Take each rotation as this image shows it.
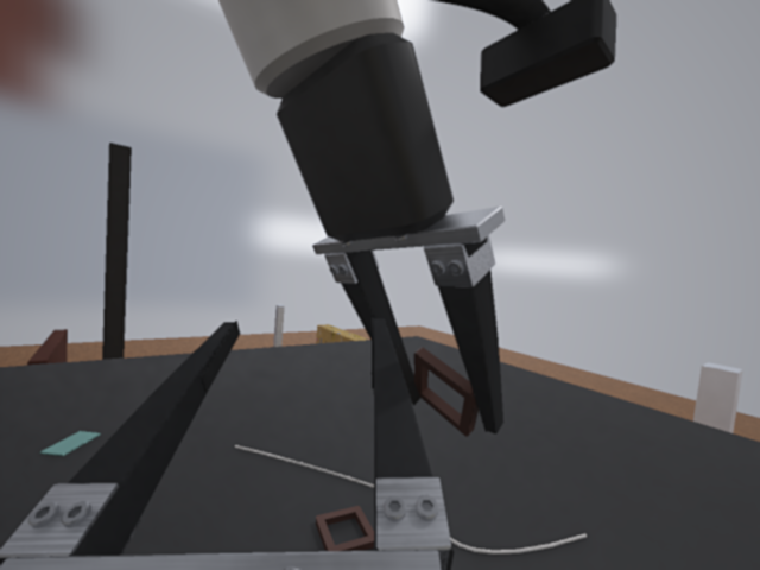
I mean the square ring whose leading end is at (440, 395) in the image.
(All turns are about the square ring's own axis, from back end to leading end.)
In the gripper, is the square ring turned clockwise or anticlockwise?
clockwise
